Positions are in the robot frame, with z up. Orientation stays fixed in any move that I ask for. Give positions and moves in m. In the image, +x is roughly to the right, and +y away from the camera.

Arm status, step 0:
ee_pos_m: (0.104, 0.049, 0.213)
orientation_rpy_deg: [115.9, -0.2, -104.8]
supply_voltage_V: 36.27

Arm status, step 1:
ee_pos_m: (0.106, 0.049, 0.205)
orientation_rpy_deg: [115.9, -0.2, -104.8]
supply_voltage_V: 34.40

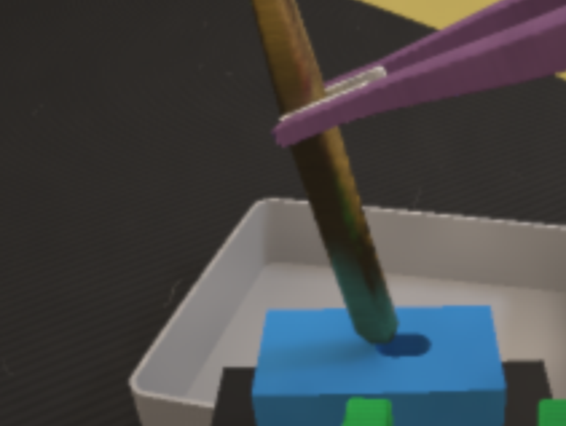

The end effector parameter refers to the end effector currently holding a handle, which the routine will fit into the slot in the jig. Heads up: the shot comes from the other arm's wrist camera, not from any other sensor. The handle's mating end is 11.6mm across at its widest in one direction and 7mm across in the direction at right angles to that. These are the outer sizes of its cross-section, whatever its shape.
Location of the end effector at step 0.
(0.104, 0.049, 0.213)
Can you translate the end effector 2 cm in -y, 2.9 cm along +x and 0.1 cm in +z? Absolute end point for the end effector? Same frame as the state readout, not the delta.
(0.135, 0.029, 0.206)
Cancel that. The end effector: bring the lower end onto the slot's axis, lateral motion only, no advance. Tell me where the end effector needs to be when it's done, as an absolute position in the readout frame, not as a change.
(0.111, 0.049, 0.205)
